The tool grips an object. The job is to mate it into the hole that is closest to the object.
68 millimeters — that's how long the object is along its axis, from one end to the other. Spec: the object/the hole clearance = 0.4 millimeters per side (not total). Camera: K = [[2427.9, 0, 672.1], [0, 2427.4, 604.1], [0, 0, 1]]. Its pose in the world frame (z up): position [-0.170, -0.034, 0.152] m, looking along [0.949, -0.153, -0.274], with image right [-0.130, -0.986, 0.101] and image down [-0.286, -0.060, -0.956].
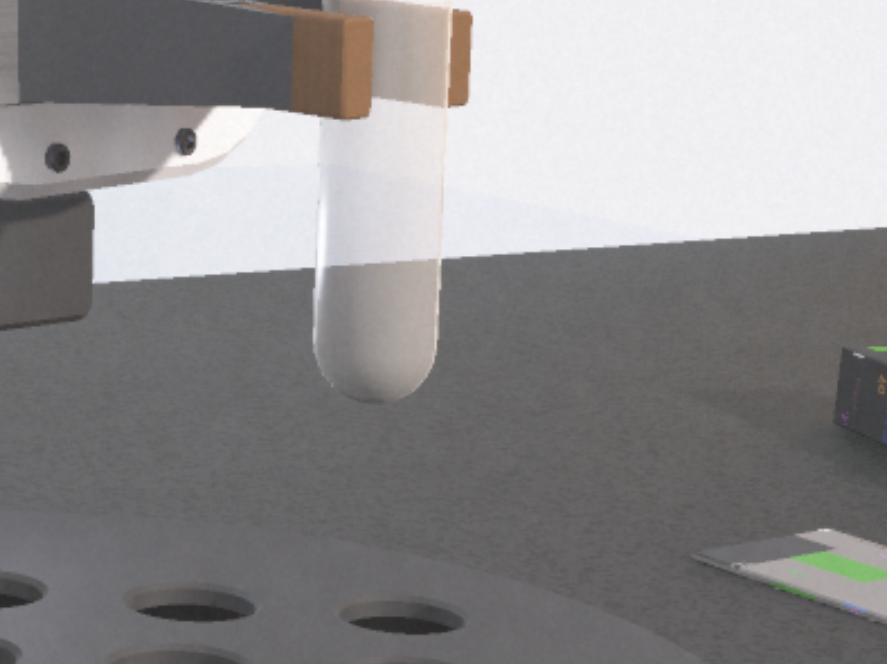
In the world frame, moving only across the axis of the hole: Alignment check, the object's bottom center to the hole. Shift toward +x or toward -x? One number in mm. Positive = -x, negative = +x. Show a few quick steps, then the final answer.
Move to the right ≈ 7.6 mm, along [-0.04, -1.00, 0.00]
Move away from the viewer ≈ -5.3 mm, along [1.00, -0.04, 0.00]
x: 7.6 × -0.04 + -5.3 × 1.0 = -5.6 mm
So: +5.6
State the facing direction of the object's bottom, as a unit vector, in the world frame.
[0.04, -0.03, -1.00]
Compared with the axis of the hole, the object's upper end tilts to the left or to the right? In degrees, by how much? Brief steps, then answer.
Bottom at (373, 401)
50 mm back along its center line: (383, 106)
If it were straight, that would be at (393, 105)
The difference has a component of 9.3 px to the left
At about 6.1 px/mm, that's 9.3 / 6.1 = 1.5 mm
Its upper end leans asin(1.5 / 50) = 2° that way, so its bottom points to the right
So: 2° left
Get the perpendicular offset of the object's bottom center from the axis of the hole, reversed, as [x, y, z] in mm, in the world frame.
[-5.6, -7.4, 0.0]
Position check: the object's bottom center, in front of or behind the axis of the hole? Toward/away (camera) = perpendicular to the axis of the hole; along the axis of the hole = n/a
behind
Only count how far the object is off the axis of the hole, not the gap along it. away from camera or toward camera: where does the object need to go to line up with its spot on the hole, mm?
toward camera, 5.3 mm
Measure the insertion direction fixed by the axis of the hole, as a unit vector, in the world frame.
[0.00, 0.00, -1.00]
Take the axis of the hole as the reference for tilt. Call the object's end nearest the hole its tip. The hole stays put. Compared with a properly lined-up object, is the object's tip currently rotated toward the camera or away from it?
The tip is rotated 2° away from the camera.
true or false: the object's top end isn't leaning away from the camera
true
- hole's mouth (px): (402, 613)
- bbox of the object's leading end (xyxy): [361, 398, 385, 404]
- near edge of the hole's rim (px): (401, 632)
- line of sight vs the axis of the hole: 73°
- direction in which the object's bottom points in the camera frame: [-0.07, 0.95, 0.31]
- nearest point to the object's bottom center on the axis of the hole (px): (417, 411)
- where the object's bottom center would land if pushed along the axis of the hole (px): (359, 602)
